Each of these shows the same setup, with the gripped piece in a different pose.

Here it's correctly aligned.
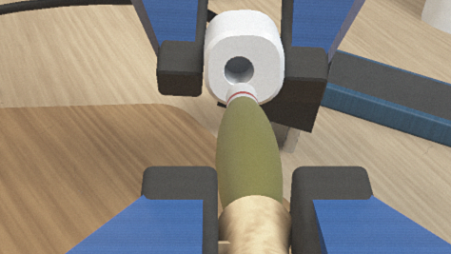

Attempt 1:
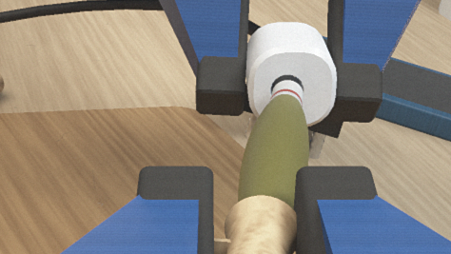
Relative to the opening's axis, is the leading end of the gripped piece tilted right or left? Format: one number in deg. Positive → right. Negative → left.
8
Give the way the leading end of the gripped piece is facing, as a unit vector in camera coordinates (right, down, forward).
[0.18, -0.43, 0.89]

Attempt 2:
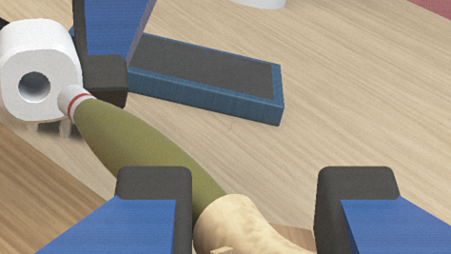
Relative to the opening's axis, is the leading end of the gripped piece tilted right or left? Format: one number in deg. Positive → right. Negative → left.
-17
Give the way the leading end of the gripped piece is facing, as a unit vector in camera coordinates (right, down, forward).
[-0.49, -0.40, 0.77]

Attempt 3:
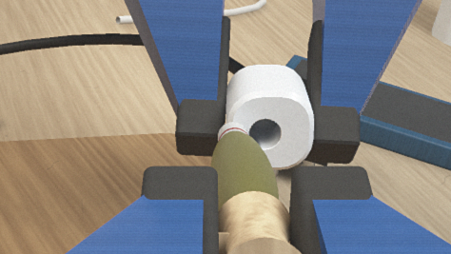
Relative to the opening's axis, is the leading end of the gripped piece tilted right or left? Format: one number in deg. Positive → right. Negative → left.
-2
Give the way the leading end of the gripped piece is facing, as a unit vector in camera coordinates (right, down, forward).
[0.01, -0.27, 0.96]

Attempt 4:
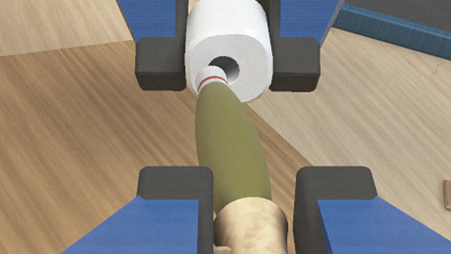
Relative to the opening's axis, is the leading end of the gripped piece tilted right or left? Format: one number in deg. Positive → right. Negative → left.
-5
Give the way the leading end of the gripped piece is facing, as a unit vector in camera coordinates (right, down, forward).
[-0.07, -0.48, 0.88]

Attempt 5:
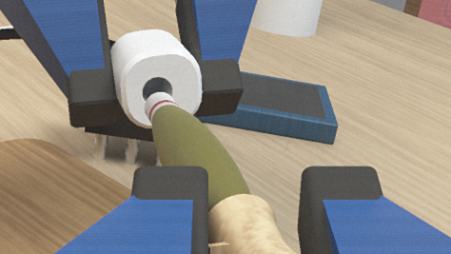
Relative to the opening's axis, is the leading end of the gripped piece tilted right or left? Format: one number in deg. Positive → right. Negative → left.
0
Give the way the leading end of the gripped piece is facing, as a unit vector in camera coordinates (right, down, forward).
[-0.22, -0.38, 0.90]
